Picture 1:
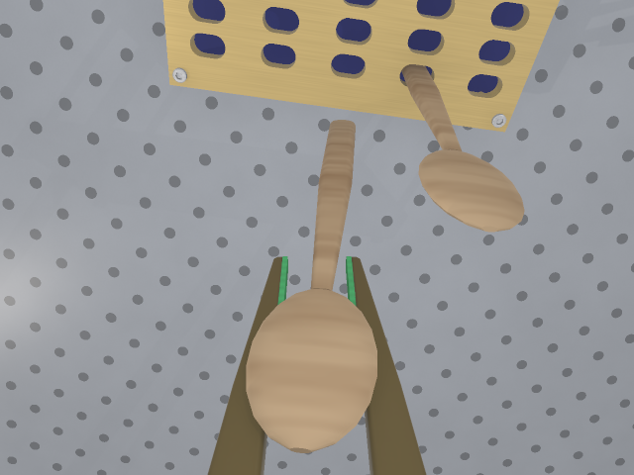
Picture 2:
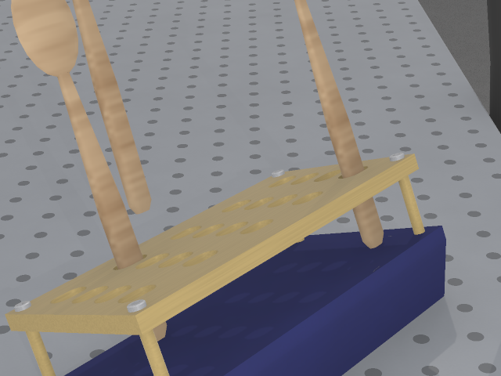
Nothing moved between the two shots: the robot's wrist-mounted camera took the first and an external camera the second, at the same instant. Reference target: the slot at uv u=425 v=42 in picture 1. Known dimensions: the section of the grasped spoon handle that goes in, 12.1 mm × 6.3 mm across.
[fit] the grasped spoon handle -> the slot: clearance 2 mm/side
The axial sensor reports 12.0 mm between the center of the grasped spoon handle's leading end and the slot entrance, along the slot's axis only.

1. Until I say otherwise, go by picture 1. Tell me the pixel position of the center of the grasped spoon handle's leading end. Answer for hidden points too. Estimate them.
(343, 123)
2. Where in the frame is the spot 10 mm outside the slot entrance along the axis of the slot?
(429, 47)
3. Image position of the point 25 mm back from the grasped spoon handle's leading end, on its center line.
(340, 145)
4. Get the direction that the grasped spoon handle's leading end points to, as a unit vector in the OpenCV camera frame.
[0.10, -0.58, 0.81]
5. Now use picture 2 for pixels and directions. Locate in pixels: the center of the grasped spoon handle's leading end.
(142, 211)
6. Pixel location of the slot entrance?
(152, 261)
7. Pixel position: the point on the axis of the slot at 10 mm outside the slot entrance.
(144, 237)
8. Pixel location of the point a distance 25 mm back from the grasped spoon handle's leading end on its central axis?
(127, 158)
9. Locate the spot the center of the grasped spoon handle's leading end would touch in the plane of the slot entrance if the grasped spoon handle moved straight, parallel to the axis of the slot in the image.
(151, 236)
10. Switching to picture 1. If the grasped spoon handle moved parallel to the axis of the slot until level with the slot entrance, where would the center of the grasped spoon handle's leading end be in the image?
(342, 114)
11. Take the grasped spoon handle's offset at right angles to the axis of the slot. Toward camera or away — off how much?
19.9 mm away from the camera.
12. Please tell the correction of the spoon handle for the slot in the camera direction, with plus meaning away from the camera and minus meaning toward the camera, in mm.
-19.9 mm
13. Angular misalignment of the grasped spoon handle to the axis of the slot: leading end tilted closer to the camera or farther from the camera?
Farther
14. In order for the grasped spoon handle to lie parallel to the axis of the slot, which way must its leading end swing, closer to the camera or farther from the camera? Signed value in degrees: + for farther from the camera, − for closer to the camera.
-2
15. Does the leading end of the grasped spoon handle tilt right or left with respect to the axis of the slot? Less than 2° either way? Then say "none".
Right
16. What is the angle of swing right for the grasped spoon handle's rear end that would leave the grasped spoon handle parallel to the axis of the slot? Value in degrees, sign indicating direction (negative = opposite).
+3
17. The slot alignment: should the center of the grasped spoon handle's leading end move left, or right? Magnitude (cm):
4.47 cm right
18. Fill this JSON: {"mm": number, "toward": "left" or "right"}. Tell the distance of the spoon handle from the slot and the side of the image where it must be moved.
{"mm": 44.7, "toward": "right"}
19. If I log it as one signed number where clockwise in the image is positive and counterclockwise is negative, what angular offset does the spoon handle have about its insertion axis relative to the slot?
-7°
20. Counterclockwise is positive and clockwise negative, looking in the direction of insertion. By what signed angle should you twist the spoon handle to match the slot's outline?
-7°
